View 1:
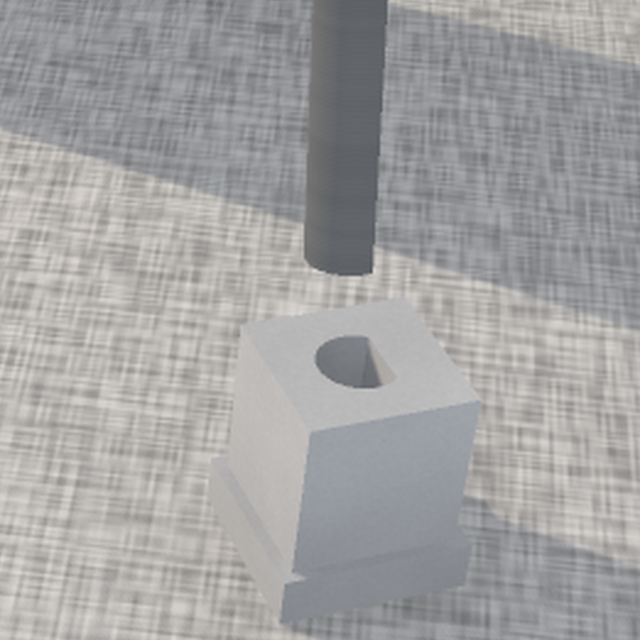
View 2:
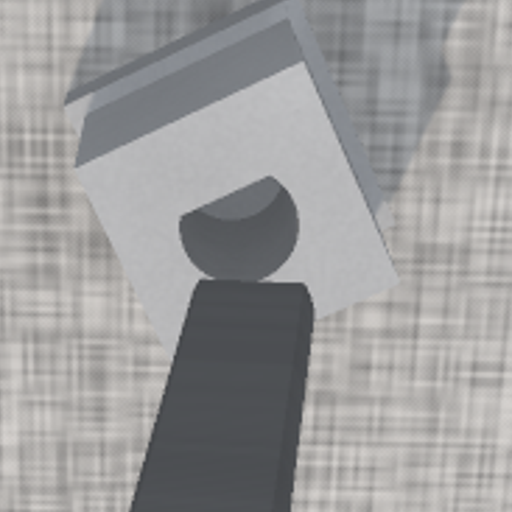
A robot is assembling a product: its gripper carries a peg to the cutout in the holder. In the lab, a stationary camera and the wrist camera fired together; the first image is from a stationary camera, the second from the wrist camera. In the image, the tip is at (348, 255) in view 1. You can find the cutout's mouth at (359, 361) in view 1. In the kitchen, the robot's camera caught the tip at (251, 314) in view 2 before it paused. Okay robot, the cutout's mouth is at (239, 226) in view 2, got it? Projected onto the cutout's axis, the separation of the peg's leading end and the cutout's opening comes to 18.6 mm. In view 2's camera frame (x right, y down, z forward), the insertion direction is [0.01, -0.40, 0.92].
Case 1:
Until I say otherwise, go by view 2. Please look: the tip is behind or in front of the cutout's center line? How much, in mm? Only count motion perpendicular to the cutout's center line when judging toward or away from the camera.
3.7 mm behind

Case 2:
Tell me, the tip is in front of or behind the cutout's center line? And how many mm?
3.7 mm behind

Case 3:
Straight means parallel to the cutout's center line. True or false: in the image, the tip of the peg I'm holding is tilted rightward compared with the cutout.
True

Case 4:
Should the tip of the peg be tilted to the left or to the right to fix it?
The tip should be tilted to the left.

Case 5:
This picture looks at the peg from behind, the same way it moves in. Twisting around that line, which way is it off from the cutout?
Clockwise.

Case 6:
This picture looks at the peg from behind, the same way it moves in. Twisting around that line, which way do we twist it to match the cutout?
Counterclockwise.

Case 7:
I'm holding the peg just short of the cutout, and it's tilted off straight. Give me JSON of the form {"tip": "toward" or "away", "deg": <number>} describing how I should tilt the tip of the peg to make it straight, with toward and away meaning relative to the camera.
{"tip": "away", "deg": 3}

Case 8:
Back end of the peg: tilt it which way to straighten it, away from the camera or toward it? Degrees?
Toward the camera, 3°
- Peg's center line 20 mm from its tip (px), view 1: (354, 123)
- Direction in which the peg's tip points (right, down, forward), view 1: [0.02, 0.82, 0.57]
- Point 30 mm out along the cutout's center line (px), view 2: (250, 316)
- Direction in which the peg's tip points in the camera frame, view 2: [0.13, -0.46, 0.88]
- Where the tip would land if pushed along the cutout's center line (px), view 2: (244, 259)
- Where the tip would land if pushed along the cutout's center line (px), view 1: (333, 361)

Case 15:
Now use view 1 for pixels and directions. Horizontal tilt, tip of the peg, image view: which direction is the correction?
Left

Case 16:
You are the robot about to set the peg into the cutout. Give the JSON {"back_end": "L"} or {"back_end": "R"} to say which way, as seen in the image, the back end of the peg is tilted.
{"back_end": "L"}

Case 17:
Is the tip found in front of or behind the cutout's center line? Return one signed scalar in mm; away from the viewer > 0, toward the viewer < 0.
-0.8
